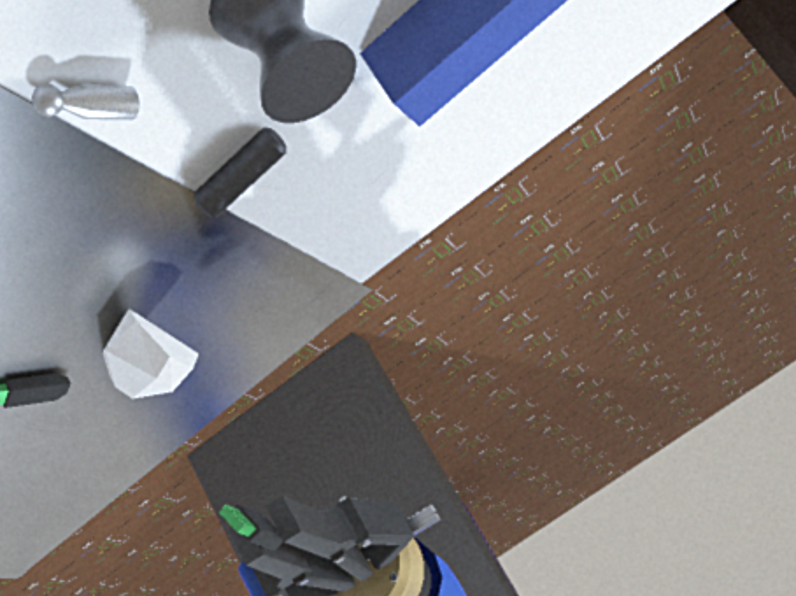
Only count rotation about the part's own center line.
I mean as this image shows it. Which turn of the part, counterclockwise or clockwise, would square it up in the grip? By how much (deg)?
16° clockwise
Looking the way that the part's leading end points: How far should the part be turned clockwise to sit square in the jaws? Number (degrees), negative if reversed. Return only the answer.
-16
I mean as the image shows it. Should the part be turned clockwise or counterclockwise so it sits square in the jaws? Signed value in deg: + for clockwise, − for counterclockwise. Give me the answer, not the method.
16
